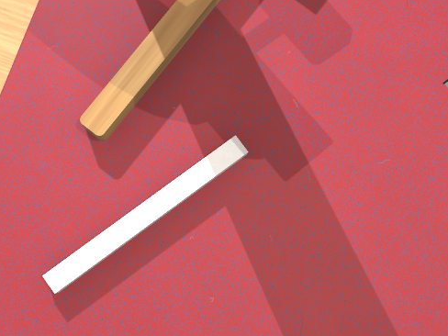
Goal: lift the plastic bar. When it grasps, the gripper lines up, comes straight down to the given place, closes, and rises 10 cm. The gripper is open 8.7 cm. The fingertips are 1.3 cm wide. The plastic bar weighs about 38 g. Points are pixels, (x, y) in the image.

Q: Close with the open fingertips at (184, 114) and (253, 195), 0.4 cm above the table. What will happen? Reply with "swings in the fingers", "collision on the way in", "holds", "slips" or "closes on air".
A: holds
